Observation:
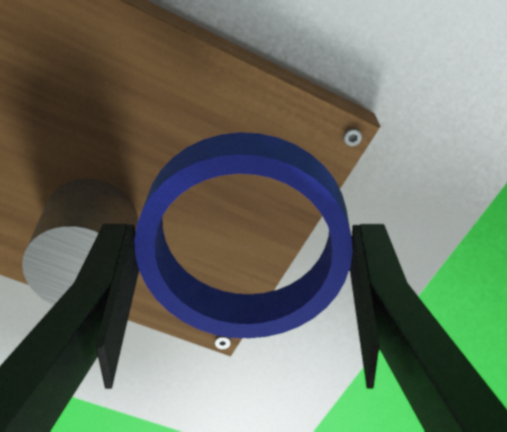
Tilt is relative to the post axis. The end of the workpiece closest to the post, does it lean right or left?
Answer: It leans right.
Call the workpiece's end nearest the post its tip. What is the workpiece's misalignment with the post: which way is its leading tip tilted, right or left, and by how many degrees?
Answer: Right, 4 degrees
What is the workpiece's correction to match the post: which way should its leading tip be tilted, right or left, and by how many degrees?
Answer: Left, 4 degrees
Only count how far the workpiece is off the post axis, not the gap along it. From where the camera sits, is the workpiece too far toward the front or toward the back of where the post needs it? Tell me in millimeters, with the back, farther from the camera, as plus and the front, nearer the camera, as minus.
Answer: -25 mm
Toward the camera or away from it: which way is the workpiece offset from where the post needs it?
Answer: Toward
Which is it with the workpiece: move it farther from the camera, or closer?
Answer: Move it farther from the camera, 25 mm.
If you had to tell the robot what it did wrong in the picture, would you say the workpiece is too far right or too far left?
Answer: I'd say it's too far right.
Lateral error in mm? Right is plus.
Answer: 37 mm
